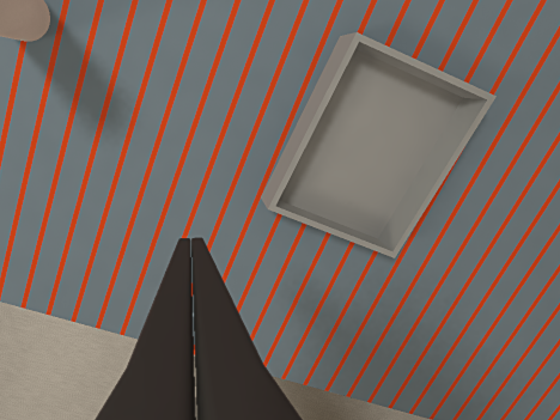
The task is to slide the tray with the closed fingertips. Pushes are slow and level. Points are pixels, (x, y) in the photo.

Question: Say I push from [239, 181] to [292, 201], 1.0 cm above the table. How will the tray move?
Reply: It slides, and turns counterclockwise by about 15° (seen from above).

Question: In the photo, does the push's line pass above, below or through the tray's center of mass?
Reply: Below it

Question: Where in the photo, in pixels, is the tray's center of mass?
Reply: [365, 149]

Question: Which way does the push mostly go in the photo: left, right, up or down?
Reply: right
